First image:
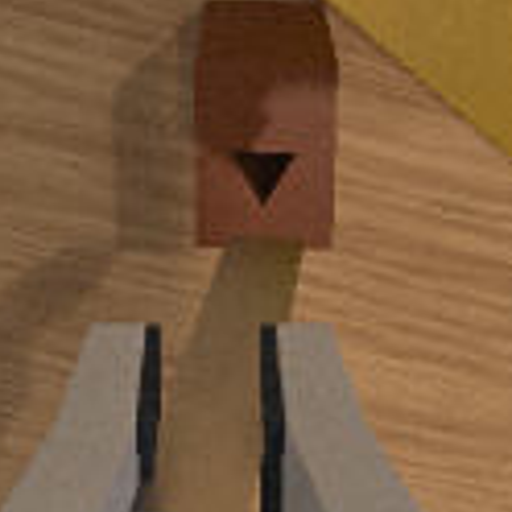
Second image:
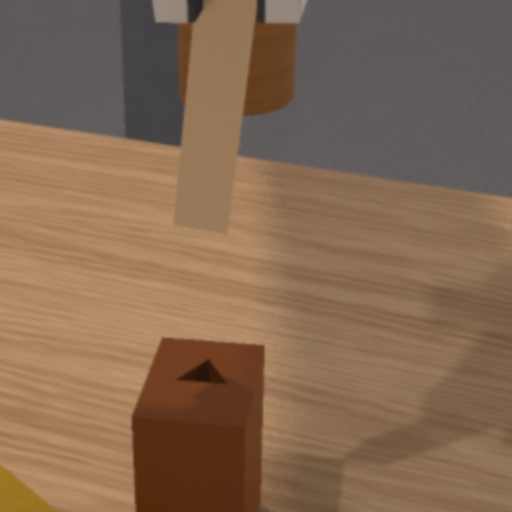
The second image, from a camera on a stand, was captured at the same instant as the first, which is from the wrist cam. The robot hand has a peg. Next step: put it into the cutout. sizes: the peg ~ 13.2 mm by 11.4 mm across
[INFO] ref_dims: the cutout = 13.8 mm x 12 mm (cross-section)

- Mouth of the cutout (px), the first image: [263, 170]
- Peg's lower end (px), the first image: [265, 258]
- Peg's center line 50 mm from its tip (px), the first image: [226, 405]
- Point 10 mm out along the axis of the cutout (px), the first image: [264, 188]
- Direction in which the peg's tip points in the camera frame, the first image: [0.15, -0.22, 0.96]
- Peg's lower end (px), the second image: [202, 222]
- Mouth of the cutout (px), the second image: [203, 374]
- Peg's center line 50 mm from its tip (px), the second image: [226, 18]
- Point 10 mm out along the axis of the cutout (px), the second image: [203, 340]
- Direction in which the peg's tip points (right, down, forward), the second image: [-0.10, 0.80, 0.59]
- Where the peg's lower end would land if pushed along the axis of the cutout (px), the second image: [203, 375]
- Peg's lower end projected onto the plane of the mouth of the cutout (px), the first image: [263, 166]
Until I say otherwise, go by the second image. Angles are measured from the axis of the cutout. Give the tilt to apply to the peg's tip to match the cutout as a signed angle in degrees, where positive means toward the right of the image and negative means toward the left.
+6°
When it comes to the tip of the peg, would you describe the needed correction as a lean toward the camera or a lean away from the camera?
Toward
